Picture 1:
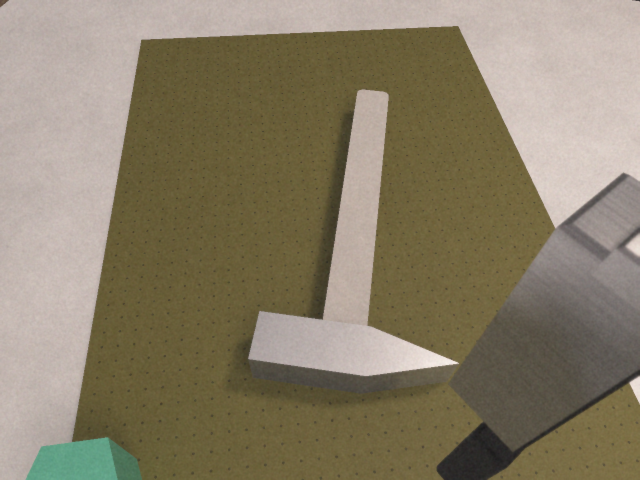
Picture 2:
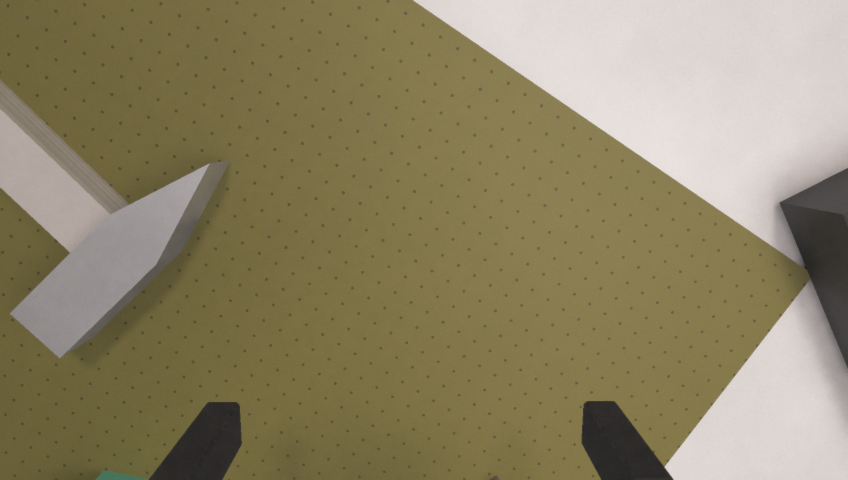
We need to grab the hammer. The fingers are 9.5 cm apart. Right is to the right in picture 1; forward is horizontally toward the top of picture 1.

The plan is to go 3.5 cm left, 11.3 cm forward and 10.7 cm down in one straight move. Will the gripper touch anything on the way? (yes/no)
yes
